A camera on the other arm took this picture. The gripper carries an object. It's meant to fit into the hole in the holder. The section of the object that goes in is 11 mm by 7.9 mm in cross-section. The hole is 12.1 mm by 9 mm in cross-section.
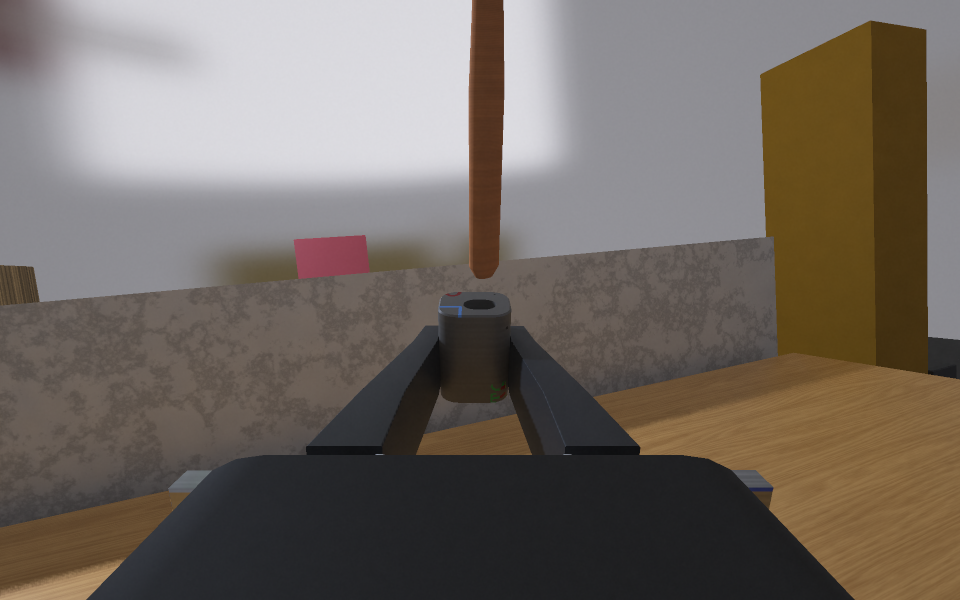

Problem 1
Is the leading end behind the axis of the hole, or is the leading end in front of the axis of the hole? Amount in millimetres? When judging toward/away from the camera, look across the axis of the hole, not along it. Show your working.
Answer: Leading end at (483, 275), hole at (479, 304)
Gap along the axis ≈ 10.0 mm
Pushed straight in, it lands at (483, 301)
Its miss has a component of 3.2 px away from the viewer
Scale that way ≈ 1.07 px/mm
Offset = 3.2 / 1.07 = 3.0 mm
So: behind, 3.0 mm
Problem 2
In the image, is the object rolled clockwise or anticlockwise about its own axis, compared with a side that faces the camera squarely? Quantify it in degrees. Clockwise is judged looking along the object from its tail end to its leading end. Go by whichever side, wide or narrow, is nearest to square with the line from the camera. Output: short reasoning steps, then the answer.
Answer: Across its leading end, its midline runs from (476, 277) to (491, 273)
Square to the camera, that would run from (474, 275) to (492, 275)
So it's rolled about 32° anticlockwise
So: anticlockwise, 32°
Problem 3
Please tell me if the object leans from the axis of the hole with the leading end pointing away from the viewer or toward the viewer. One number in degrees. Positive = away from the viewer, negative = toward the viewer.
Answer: 5
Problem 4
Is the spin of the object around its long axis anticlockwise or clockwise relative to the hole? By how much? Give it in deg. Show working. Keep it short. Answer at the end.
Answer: Across its leading end, its midline runs from (476, 277) to (491, 273)
Matched to the hole, that would run from (474, 275) to (492, 275)
So it's rolled about 30° anticlockwise
So: anticlockwise, 30°
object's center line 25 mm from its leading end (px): (484, 207)
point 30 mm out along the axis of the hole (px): (480, 222)
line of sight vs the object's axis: 65°
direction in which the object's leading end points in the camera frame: [-0.01, 0.88, 0.47]
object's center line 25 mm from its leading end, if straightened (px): (484, 206)
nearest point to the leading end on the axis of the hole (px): (480, 278)
